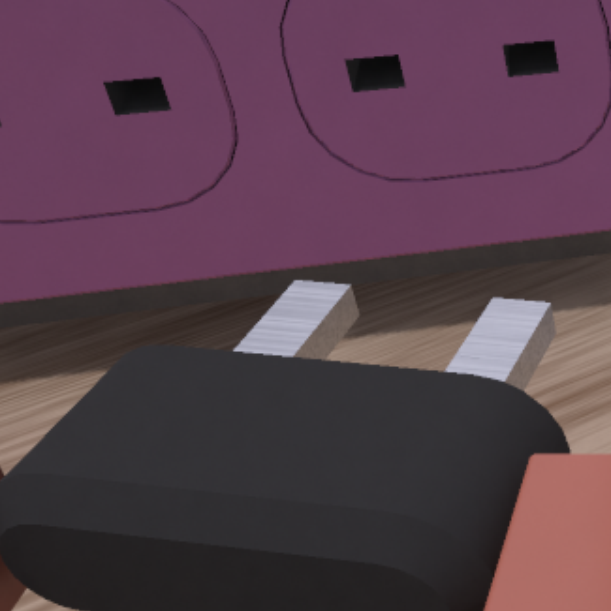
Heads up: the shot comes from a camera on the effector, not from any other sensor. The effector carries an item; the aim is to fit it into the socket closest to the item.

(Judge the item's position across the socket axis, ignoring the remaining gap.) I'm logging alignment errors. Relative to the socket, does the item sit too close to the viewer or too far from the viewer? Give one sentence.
It sits too close to the viewer.
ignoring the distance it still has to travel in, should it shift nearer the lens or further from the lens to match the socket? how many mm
further from the lens, 0.8 mm
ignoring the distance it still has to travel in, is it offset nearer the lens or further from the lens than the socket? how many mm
nearer the lens, 0.8 mm
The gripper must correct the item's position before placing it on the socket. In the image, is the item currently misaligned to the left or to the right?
To the left
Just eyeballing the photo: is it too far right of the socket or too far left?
It's too far left.
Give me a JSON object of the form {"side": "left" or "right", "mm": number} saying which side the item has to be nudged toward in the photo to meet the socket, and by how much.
{"side": "right", "mm": 0.7}
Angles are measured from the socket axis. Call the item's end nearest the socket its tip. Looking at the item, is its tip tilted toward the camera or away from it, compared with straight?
toward
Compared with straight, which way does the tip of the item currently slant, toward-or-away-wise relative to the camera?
Toward the camera
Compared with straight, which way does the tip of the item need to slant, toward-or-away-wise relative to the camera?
Away from the camera
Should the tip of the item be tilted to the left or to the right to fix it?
The tip should be tilted to the left.
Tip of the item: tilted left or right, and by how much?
Right by 20°
